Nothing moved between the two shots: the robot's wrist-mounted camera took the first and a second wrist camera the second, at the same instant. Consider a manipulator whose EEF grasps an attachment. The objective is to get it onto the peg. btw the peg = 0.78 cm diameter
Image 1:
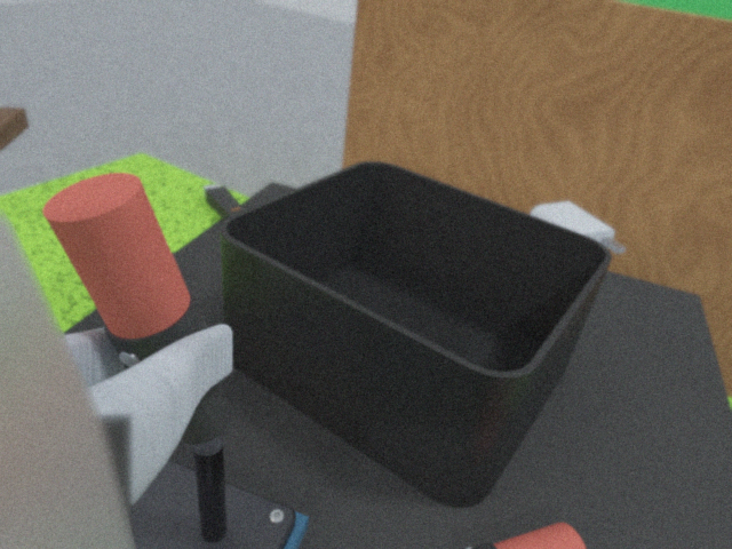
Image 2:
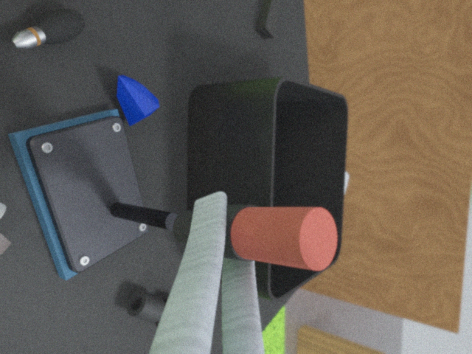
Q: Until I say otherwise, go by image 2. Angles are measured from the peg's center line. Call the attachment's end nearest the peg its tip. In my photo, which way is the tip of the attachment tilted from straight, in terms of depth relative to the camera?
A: Away from the camera
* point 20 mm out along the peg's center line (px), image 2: (206, 229)
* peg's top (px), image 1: (208, 444)
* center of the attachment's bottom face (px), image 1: (204, 421)
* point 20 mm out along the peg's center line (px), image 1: (204, 390)
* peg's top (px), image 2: (172, 221)
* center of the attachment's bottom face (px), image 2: (187, 227)
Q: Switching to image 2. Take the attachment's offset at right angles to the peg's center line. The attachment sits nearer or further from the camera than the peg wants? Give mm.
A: Nearer, 1.0 mm.
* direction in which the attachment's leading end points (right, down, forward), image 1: [0.13, 0.78, 0.61]
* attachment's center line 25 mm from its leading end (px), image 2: (225, 230)
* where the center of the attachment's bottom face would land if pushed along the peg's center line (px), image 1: (206, 448)
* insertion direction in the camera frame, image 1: [-0.11, 0.83, 0.55]
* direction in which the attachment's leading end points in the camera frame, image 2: [-0.66, 0.06, 0.75]
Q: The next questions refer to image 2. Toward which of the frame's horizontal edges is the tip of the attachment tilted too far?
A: Toward the bottom edge
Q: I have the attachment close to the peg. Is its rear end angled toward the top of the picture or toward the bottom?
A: Top
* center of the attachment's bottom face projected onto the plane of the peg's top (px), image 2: (169, 223)
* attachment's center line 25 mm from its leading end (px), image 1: (170, 352)
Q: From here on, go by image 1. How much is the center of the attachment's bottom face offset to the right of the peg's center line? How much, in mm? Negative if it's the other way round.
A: -0.5
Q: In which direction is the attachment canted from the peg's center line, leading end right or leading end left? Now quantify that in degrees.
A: 14 degrees right
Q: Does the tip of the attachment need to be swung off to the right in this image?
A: No.
